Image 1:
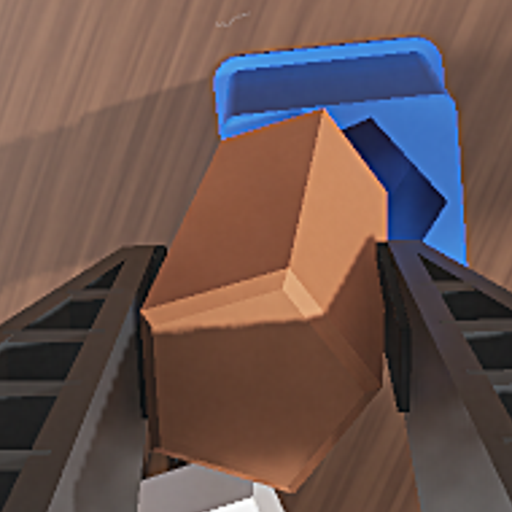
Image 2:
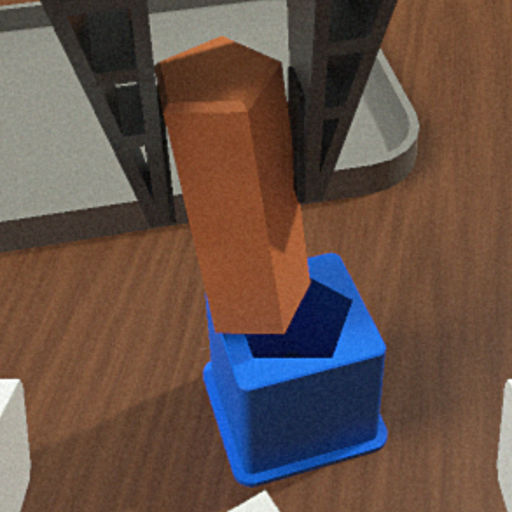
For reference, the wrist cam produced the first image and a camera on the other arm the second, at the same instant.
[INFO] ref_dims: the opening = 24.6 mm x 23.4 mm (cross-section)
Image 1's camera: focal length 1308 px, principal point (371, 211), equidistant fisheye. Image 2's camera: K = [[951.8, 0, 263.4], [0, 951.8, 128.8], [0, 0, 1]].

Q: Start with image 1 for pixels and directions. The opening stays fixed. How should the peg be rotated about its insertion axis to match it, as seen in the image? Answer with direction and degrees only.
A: counterclockwise 5.3 degrees
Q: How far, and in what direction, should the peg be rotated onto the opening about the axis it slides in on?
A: 5.3 degrees counterclockwise
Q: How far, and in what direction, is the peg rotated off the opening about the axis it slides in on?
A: 5.3 degrees clockwise
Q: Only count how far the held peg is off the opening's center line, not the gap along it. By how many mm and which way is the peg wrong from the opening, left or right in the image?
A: 6.0 mm left
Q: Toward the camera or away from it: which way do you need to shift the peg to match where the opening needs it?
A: Away
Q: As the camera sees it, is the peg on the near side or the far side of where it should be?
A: the near side
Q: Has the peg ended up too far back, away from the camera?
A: No
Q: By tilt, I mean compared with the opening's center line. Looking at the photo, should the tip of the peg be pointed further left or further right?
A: It should be pointed further left.
